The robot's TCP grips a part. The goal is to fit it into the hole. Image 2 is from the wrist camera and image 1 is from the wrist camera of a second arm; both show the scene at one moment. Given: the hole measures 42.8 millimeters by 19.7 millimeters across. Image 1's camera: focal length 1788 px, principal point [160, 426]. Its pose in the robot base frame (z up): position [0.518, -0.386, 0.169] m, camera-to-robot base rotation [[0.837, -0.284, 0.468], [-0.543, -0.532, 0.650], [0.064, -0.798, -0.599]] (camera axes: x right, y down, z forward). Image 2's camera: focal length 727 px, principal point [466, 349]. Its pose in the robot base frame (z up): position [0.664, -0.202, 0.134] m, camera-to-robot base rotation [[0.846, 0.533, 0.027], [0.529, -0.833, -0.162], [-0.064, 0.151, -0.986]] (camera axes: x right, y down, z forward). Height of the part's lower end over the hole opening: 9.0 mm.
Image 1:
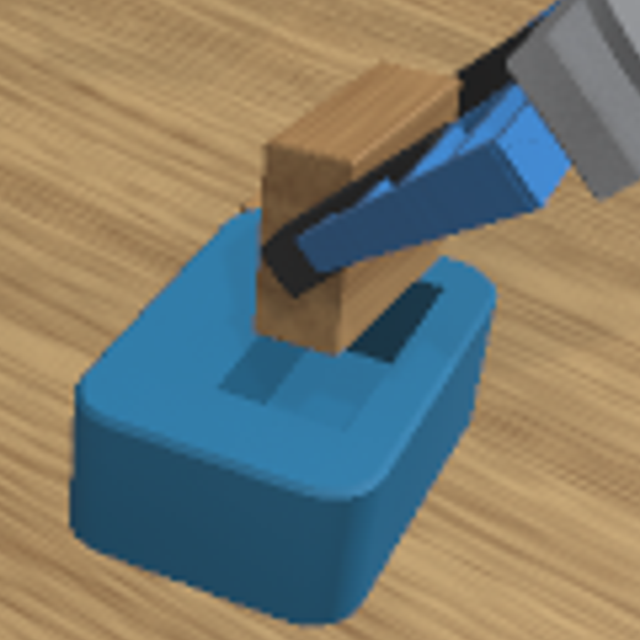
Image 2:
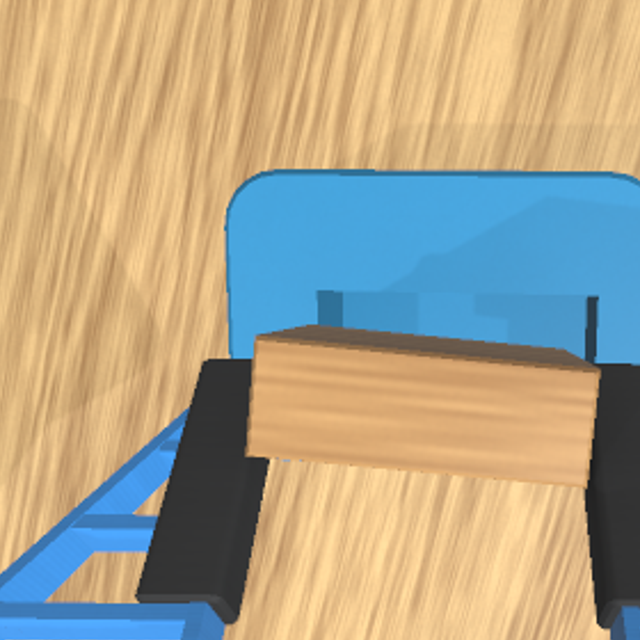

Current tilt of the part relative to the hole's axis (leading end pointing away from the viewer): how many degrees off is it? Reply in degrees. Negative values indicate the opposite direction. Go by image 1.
-5
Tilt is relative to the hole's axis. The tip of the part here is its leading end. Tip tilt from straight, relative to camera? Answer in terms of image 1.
5° toward the camera.
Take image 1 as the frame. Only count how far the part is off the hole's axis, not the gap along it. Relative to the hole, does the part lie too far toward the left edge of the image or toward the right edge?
It lies too far toward the right edge.
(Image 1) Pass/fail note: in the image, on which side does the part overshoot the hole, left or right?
Right
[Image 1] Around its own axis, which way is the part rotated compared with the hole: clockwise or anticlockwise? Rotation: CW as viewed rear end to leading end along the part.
Clockwise
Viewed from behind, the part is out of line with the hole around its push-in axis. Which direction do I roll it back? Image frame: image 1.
Counterclockwise
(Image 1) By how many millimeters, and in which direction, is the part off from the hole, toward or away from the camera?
3 mm toward the camera
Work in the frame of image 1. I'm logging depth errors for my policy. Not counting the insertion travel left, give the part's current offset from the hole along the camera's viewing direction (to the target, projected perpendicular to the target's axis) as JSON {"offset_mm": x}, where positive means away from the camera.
{"offset_mm": -3}
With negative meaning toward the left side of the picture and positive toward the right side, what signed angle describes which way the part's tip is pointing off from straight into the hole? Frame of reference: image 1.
+3°
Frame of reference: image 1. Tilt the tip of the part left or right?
Left
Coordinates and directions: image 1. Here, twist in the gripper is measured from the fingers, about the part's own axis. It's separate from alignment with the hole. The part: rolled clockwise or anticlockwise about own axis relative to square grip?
Clockwise
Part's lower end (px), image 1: [350, 295]
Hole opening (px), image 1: [335, 335]
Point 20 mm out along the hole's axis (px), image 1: [353, 217]
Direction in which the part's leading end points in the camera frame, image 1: [-0.02, 0.85, 0.52]
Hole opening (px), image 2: [455, 357]
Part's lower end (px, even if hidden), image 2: [433, 380]
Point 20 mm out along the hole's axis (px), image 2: [442, 382]
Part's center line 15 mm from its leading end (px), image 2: [428, 395]
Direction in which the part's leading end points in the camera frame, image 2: [0.00, -0.08, 1.00]
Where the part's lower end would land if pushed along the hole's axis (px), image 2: [439, 369]
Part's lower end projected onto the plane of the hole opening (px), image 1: [342, 347]
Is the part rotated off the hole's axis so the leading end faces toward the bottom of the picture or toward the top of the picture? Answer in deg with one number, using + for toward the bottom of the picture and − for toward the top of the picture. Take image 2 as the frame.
4
